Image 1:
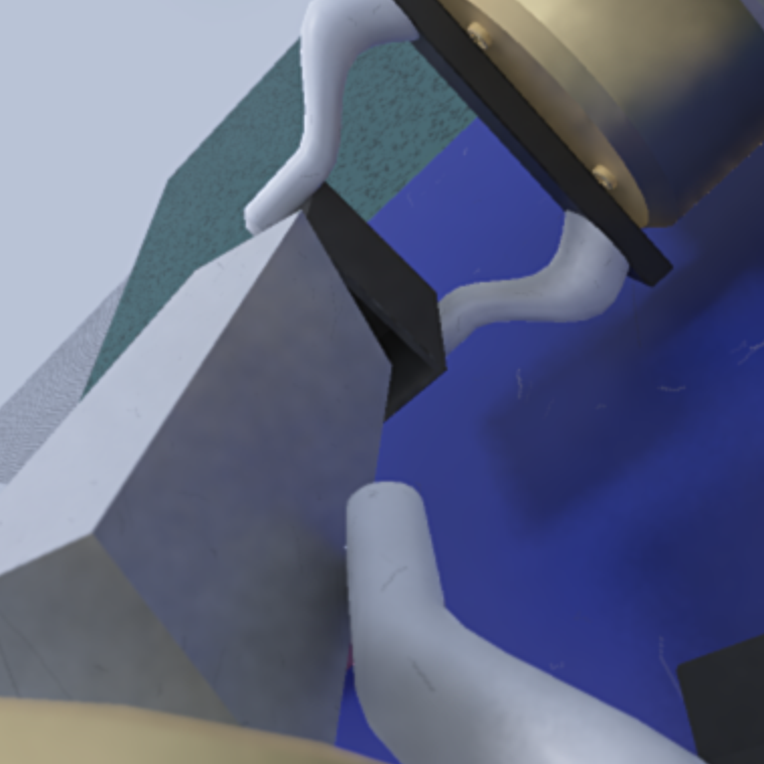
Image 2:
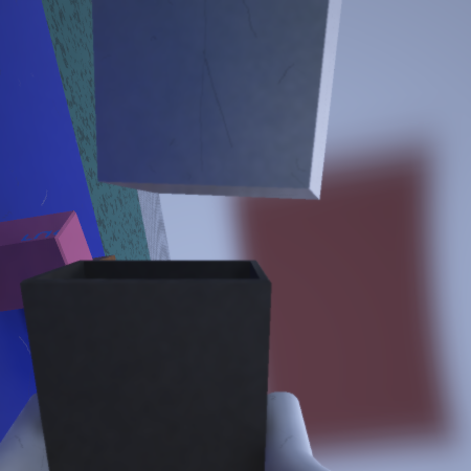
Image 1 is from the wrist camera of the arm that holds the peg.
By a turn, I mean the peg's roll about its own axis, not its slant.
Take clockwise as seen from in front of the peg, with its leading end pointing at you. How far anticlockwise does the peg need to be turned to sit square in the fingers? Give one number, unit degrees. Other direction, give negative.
30
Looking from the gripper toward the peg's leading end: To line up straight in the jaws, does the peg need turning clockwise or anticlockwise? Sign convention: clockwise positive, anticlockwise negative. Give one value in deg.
30
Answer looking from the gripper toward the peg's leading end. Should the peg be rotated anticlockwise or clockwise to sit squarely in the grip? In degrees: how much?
30° clockwise
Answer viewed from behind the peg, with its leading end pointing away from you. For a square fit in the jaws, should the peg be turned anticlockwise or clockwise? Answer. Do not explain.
Clockwise
